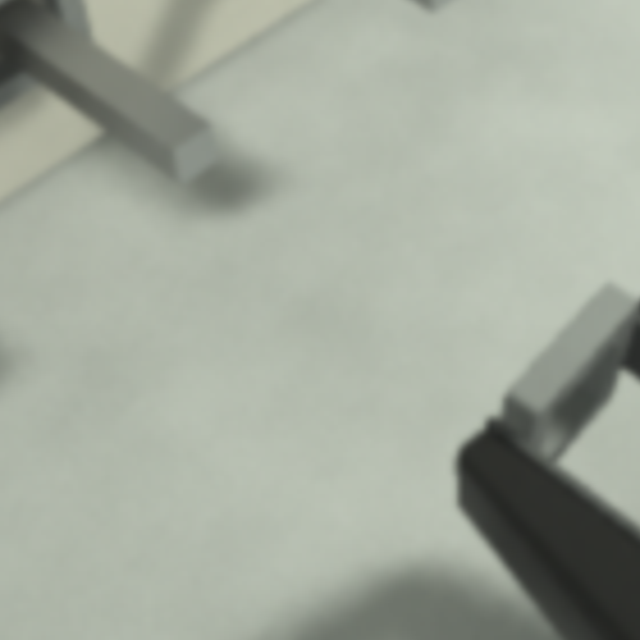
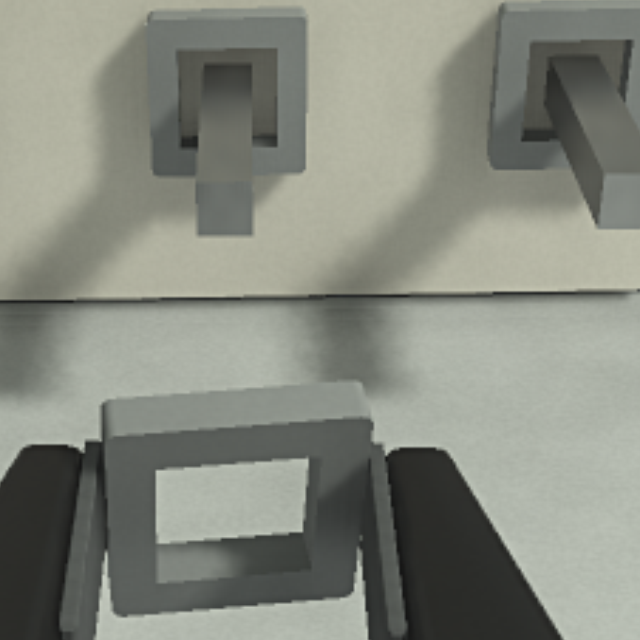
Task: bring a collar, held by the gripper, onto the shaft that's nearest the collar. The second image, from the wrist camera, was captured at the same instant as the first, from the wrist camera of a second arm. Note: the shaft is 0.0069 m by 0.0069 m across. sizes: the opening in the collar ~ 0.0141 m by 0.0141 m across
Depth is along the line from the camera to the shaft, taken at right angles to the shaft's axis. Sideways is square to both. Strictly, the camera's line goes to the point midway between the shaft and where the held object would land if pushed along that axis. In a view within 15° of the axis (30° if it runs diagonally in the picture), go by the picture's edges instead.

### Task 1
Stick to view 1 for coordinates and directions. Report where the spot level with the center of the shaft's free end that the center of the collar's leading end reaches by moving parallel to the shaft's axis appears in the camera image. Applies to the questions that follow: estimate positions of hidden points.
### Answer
(201, 142)
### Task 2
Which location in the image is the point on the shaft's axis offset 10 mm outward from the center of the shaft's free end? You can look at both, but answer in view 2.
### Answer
(223, 242)
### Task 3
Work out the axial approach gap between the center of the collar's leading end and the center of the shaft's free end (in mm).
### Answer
67.2 mm
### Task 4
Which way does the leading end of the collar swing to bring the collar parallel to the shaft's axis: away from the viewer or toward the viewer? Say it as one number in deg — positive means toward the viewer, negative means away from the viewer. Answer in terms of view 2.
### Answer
-13
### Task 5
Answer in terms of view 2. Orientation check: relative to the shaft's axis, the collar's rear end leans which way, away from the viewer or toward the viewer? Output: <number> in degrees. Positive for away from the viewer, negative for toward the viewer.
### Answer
13
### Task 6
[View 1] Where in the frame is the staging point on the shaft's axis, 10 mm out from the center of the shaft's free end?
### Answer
(242, 187)
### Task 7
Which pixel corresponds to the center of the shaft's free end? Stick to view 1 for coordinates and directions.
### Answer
(196, 155)
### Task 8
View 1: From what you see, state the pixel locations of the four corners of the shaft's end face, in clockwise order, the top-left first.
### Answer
(173, 150), (212, 124), (218, 159), (180, 185)
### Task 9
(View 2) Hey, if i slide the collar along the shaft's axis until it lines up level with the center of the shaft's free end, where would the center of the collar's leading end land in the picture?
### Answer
(234, 196)
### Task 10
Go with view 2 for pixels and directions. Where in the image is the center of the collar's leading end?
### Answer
(229, 483)
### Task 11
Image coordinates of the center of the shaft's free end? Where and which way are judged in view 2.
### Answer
(224, 209)
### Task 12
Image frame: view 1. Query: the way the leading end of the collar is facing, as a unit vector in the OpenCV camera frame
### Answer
[-0.82, -0.50, 0.28]
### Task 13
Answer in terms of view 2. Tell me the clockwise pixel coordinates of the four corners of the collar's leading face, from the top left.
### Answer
(99, 397), (363, 377), (343, 558), (107, 579)
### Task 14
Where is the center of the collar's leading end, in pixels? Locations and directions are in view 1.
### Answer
(545, 384)
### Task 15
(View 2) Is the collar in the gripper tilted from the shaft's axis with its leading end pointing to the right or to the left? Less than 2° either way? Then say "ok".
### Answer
left
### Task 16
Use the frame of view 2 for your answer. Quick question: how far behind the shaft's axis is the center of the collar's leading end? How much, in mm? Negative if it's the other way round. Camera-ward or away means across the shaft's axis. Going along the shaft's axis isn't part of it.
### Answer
-1.7
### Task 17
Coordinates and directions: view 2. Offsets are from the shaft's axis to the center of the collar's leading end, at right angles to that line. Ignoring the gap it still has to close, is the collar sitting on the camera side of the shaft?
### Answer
Yes
